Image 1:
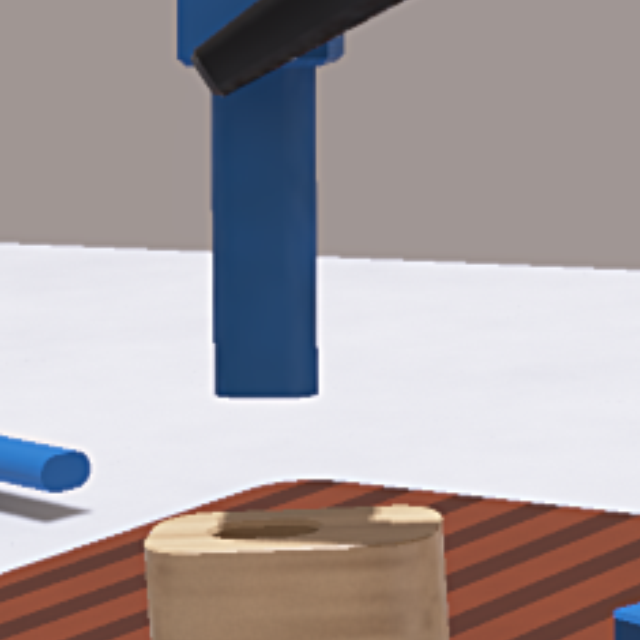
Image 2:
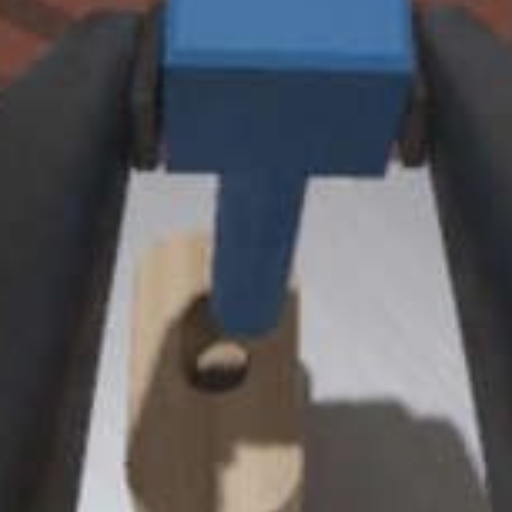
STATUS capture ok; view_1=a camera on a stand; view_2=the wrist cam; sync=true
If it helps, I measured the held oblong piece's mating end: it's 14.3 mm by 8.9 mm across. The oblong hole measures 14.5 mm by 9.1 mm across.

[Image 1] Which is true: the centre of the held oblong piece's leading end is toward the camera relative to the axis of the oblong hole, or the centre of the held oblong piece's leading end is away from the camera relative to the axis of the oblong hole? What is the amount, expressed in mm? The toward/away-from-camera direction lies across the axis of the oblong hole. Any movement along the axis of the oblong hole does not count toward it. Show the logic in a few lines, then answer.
Image 1: tip at (265, 394), oblong hole at (264, 528)
Image 2: tip at (248, 282), oblong hole at (215, 339)
Let g be the gap along the axis, d the offset away from image 1's camera, and s the offset to the right in image 1
s ≈ 1.3 mm
In image 1 it looks 18.1 mm out along the axis: 0.97 g + 0.23 d = 18.1
In image 2 it looks 4.6 mm across the axis (right is positive): 1.0 d + 0.04 s = 4.6
Solving: g = 17.6 mm, d = 4.5 mm
Answer: Away, 4.5 mm

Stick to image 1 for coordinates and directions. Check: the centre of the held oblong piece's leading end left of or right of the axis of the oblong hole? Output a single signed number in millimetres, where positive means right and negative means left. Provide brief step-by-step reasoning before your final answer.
Tip at (265, 394), oblong hole at (264, 528)
Gap along the axis ≈ 17.5 mm
Pushed straight in, it lands at (274, 520)
Its miss has a component of 9.9 px right
Scale that way ≈ 7.38 px/mm
Offset = 9.9 / 7.38 = 1.3 mm
Answer: 1.3

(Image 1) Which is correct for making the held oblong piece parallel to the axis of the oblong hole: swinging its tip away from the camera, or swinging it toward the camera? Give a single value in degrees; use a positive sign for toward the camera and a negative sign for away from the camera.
-4

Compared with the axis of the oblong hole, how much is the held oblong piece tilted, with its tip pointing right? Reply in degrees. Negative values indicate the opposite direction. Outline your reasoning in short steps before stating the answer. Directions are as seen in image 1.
Tip at (265, 394)
30 mm back along its center line: (263, 173)
If it were straight, that would be at (251, 175)
The difference has a component of 12.6 px right
At about 7.43 px/mm, that's 12.6 / 7.43 = 1.7 mm
Its upper end leans asin(1.7 / 30) = 3° that way, so its tip points left
Answer: -3
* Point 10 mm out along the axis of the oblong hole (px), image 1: (260, 456)
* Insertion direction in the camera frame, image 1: [0.06, 0.99, 0.14]
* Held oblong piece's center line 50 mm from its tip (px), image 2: (276, 58)
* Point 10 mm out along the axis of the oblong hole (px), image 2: (212, 305)
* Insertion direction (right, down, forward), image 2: [0.01, 0.59, 0.81]
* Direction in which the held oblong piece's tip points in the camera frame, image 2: [-0.07, 0.55, 0.83]
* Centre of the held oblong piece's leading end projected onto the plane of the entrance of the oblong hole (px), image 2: (251, 343)
